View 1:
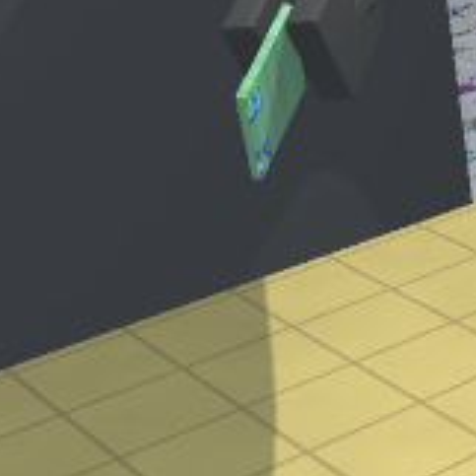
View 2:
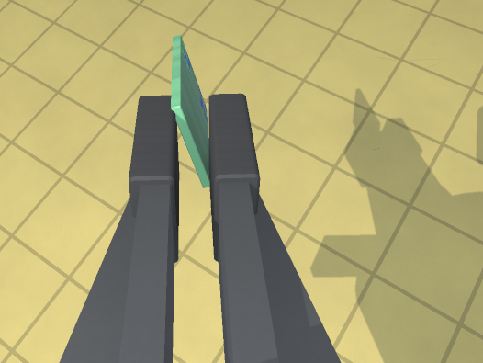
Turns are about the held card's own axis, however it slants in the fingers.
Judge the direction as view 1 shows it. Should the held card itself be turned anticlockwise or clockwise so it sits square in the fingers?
anticlockwise
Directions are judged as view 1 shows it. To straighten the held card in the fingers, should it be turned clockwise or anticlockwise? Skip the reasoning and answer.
anticlockwise
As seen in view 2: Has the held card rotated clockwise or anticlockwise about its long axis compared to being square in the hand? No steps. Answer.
anticlockwise
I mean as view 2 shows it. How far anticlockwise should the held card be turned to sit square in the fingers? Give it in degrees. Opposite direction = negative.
-16
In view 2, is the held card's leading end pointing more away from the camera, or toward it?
away
